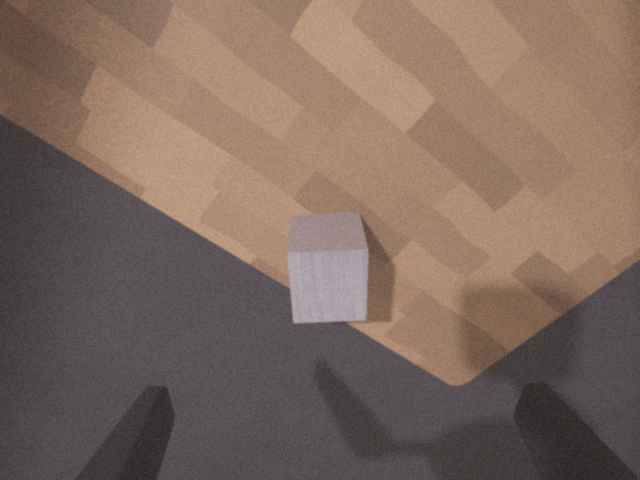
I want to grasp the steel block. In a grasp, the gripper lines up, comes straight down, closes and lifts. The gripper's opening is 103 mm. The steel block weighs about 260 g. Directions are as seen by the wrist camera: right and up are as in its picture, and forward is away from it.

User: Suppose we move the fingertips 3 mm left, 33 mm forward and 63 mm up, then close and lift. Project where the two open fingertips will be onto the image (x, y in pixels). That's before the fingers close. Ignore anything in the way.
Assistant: [196, 199] and [466, 200]

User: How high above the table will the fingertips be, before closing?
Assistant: 20 mm

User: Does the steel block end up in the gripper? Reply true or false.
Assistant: false

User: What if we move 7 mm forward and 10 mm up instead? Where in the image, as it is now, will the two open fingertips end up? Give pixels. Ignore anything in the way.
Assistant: [179, 359] and [508, 357]

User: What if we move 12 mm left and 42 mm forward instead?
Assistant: [182, 358] and [437, 356]
